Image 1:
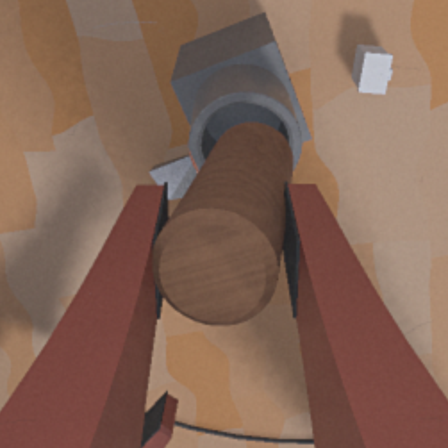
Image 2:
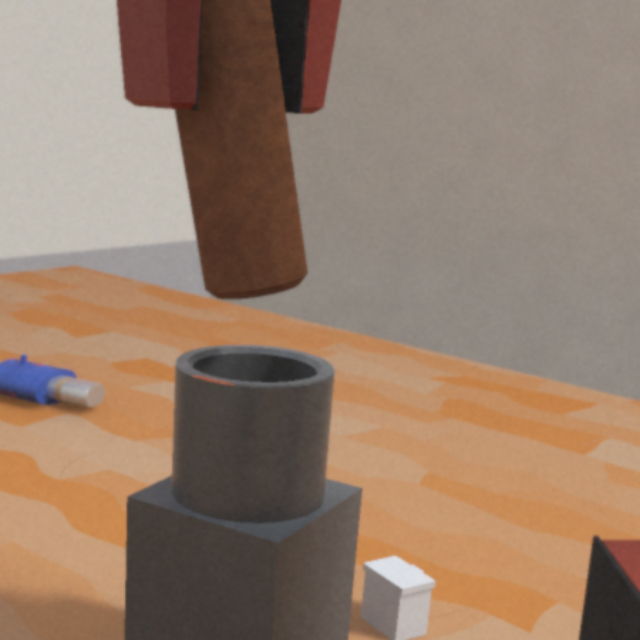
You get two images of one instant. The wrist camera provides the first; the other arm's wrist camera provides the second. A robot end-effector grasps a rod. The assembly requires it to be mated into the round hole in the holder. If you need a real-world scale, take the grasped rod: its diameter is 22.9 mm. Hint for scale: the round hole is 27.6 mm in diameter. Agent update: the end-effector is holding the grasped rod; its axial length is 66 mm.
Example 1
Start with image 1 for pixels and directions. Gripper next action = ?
Swing the rod's rear end 8° right and 9° away from the camera, pivoting on its leading end. Move the rod 2 mm left and 3 mm away from the camera. Then slide it straight in.
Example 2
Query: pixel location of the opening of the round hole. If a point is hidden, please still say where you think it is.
x=245, y=146
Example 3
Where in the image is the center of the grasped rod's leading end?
x=253, y=159
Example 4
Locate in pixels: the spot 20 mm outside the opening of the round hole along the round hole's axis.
x=247, y=175
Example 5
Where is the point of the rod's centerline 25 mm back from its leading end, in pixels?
x=242, y=190
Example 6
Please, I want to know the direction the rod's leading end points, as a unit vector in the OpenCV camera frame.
[0.16, -0.23, 0.96]
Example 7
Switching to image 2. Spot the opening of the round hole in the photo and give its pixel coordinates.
x=255, y=363
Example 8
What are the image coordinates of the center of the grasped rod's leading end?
x=257, y=289
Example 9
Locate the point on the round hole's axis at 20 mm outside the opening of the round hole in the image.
x=260, y=274
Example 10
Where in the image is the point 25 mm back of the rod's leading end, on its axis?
x=239, y=174
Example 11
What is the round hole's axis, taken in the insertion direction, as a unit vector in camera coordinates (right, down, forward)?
[-0.05, 0.95, 0.31]
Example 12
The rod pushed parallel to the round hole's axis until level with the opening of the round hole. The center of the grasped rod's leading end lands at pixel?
x=253, y=359
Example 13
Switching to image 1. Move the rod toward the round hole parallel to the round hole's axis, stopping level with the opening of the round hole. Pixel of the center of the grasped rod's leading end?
x=251, y=137
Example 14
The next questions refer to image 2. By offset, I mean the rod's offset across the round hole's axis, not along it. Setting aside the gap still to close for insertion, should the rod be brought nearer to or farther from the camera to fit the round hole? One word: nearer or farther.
nearer
